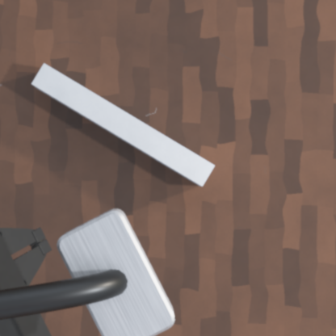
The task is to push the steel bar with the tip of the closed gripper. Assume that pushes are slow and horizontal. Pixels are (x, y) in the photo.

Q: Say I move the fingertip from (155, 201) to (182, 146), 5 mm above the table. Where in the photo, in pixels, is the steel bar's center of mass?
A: (123, 126)

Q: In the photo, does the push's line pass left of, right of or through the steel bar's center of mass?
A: Right of it

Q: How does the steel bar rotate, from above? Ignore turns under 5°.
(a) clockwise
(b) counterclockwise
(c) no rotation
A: b
